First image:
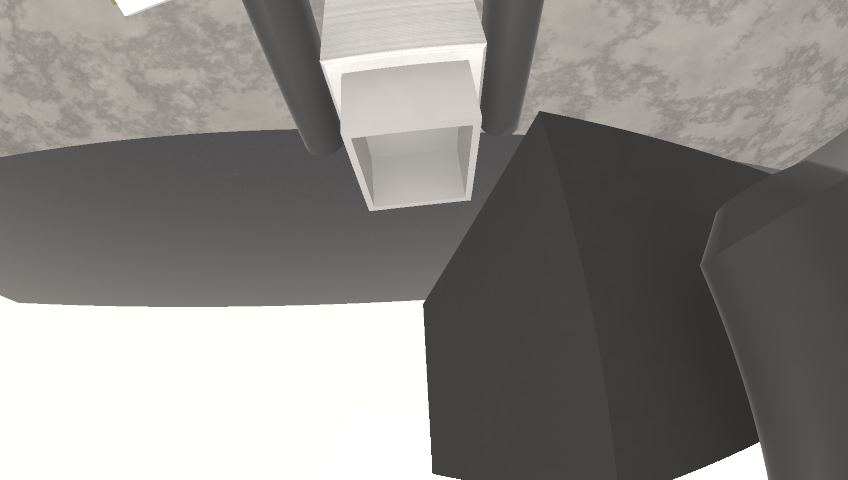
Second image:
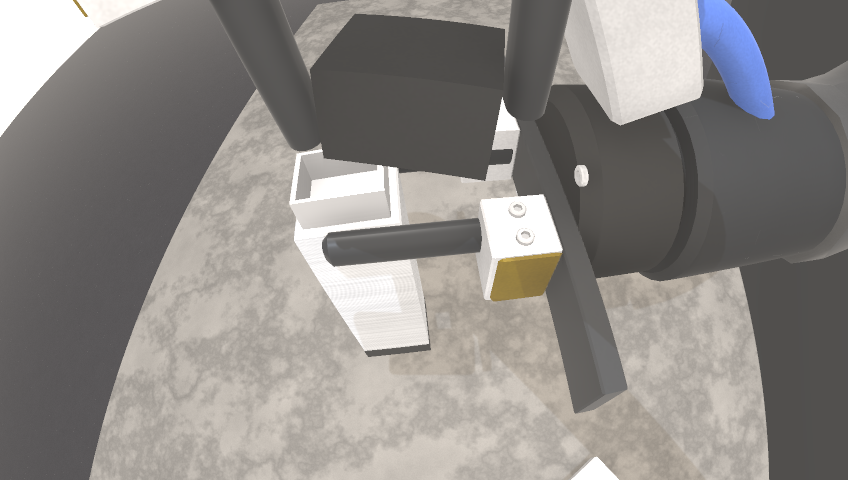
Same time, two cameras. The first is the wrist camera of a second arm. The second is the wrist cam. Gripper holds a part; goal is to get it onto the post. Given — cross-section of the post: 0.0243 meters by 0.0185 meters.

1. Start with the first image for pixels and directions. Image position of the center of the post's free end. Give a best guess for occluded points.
[416, 171]
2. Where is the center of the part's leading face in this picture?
[582, 245]
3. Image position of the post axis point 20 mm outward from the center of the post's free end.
[430, 299]
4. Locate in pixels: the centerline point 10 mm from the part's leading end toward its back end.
[605, 354]
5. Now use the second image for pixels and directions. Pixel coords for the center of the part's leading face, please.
[414, 130]
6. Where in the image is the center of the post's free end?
[336, 170]
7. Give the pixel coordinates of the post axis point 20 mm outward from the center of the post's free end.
[316, 110]
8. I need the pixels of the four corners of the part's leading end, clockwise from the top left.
[359, 91], [491, 107], [485, 182], [323, 159]
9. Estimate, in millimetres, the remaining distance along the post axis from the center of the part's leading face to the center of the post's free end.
21.7 mm
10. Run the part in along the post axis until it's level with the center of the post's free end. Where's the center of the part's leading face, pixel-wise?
[424, 200]
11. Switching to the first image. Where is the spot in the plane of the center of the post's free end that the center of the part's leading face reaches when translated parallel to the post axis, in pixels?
[530, 66]
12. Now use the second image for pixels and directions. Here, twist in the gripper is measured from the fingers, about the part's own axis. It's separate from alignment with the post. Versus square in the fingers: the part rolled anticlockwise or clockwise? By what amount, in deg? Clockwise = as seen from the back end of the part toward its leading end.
15° clockwise
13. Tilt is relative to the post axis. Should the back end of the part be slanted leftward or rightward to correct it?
It should be slanted leftward.
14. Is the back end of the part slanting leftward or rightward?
It slants rightward.
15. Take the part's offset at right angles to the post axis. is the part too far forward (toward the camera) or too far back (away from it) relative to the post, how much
too far forward, 17.4 mm
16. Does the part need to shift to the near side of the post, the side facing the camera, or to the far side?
far
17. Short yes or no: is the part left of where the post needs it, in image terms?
No
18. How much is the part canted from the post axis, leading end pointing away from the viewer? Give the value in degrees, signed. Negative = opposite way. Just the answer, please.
-1
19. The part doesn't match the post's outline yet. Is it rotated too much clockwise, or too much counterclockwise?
It's rotated too much clockwise.
